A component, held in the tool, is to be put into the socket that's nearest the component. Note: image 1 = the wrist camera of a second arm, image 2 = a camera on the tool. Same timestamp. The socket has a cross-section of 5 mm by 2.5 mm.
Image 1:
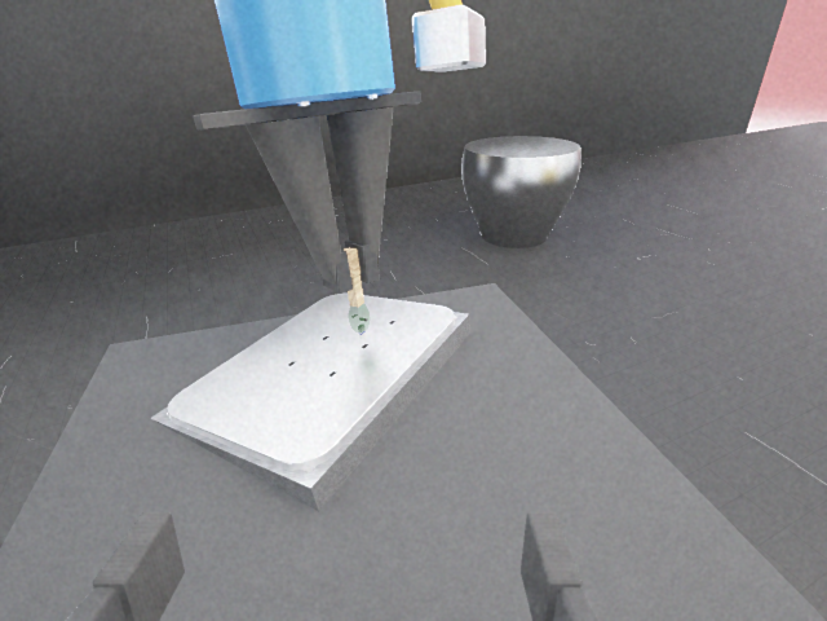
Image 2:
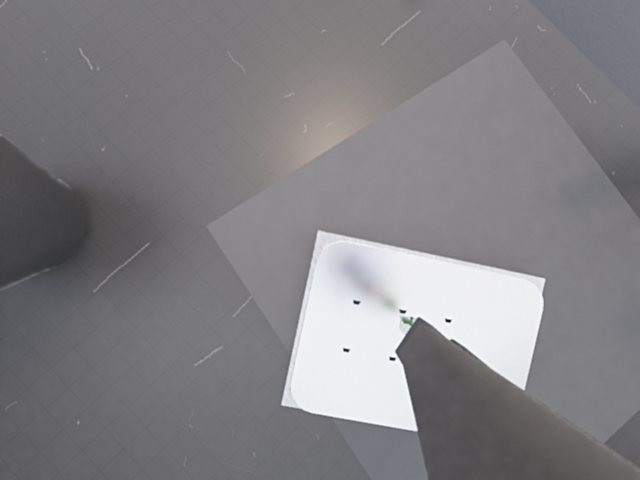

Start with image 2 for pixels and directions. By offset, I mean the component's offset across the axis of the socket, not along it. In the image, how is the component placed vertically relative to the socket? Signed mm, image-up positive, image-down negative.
-1.5 mm
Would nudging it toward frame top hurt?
No
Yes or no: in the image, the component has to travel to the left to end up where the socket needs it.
No
